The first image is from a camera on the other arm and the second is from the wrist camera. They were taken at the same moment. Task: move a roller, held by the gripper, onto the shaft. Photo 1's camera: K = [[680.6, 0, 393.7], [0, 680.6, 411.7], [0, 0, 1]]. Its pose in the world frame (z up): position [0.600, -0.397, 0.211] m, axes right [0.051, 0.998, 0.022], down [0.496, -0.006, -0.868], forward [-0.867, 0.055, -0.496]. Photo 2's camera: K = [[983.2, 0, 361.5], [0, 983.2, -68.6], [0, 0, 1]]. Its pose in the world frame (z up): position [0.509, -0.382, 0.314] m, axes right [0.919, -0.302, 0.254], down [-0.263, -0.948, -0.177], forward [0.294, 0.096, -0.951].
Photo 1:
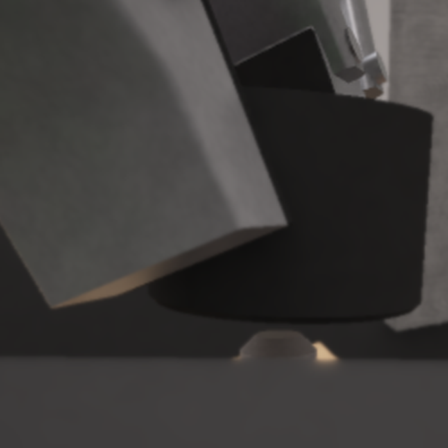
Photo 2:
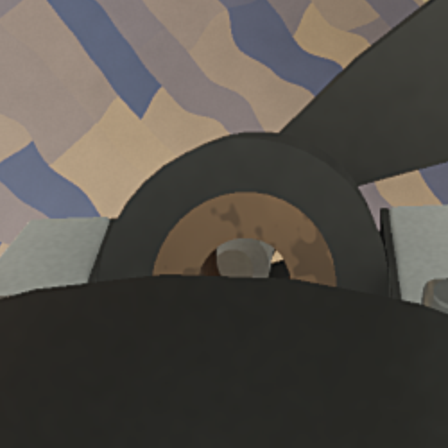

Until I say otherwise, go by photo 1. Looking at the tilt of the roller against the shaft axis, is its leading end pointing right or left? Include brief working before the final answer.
Leading end at (289, 300)
20 mm back along its center line: (290, 118)
If it were straight, that would be at (282, 118)
The difference has a component of 7.4 px right
At about 9.2 px/mm, that's 7.4 / 9.2 = 0.8 mm
Its rear end leans asin(0.8 / 20) = 2° that way, so its leading end points left
=> left
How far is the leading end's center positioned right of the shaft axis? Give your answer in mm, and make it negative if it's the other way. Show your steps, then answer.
Leading end at (289, 300), shaft at (278, 334)
Gap along the axis ≈ 4.8 mm
Pushed straight on, it lands at (290, 340)
Its miss has a component of 12.1 px right
Scale that way ≈ 8.19 px/mm
Offset = 12.1 / 8.19 = 1.5 mm
=> 1.5
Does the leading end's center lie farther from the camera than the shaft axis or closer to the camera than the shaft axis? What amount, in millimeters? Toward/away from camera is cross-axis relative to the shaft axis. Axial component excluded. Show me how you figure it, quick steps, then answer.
Photo 1: leading end at (289, 300), shaft at (278, 334)
Photo 2: leading end at (256, 254), shaft at (232, 271)
Let g be the gap along the axis, d the offset away from photo 1's camera, and s the offset to the right in photo 1
s ≈ 1.5 mm
In photo 1 it looks 3.9 mm out along the axis: 0.98 g + 0.18 d = 3.9
In photo 2 it looks 2.1 mm across the axis (right is positive): -0.72 d - 0.7 s = 2.1
Solving: g = 4.8 mm, d = -4.4 mm
=> closer, 4.4 mm
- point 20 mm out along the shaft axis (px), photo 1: (271, 166)
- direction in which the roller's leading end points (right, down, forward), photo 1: [-0.05, 0.95, 0.30]
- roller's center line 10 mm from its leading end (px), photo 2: (250, 268)
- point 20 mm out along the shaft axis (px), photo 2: (216, 311)
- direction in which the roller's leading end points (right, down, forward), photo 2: [-0.04, 0.16, 0.99]
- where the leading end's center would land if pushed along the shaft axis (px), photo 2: (258, 247)
